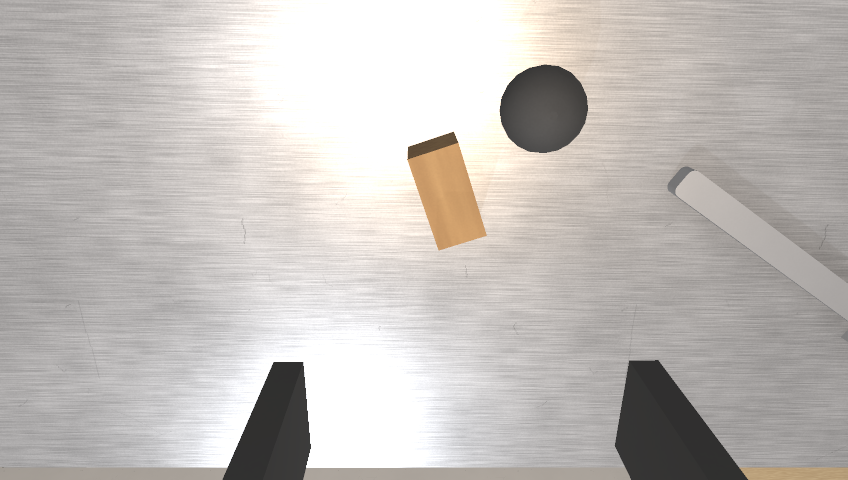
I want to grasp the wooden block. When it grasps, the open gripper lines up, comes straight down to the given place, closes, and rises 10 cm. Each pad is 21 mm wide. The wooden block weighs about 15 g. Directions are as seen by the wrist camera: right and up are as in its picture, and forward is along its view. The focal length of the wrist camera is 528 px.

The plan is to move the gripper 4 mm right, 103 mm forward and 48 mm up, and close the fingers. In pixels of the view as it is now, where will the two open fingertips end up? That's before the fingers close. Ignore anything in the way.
[374, 201] and [532, 201]

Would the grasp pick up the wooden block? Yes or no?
No

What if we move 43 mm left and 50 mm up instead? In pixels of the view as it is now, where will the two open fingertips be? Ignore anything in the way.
[96, 151] and [408, 152]

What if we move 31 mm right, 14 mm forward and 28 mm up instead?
[459, 259] and [732, 258]

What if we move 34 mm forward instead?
[336, 363] and [572, 361]

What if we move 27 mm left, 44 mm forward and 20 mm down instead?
[246, 424] and [466, 423]
